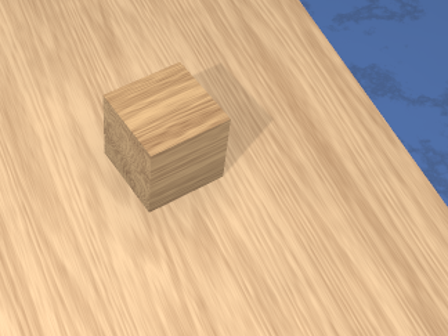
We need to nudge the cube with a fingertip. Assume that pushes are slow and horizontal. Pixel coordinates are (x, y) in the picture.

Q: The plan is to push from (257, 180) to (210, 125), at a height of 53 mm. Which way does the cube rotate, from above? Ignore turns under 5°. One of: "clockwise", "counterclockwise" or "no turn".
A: counterclockwise
